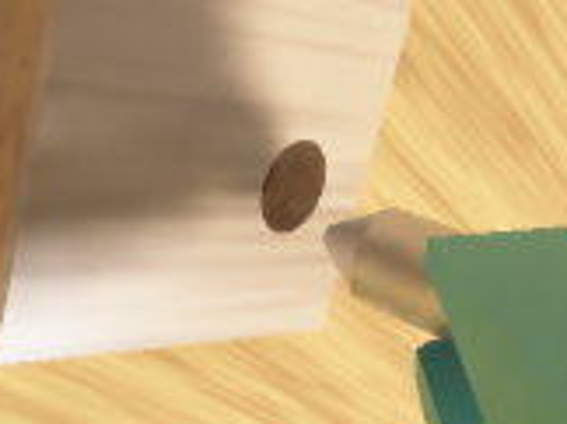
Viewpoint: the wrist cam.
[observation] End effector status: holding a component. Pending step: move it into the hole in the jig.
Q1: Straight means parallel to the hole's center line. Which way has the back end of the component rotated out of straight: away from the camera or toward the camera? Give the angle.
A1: Away from the camera, 4°
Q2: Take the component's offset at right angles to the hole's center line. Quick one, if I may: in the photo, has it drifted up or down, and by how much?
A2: Down, 3.2 mm
